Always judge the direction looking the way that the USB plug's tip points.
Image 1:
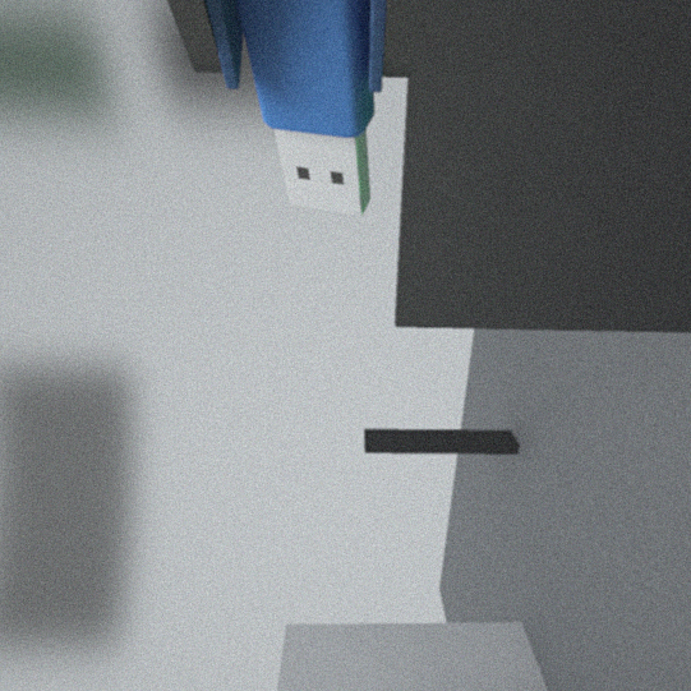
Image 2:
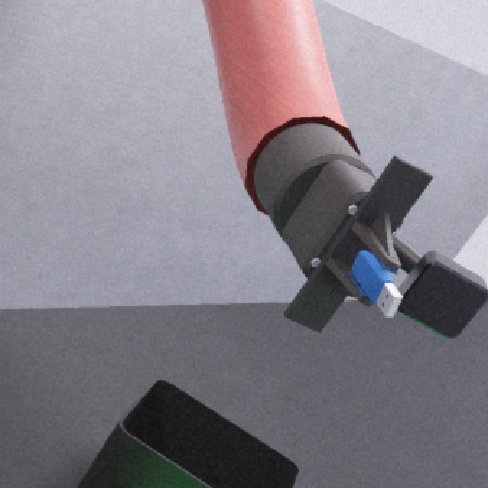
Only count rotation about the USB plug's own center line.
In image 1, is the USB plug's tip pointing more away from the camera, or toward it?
Away
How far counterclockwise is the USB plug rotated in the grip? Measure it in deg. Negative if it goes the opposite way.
-19
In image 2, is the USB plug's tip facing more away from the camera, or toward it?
Toward
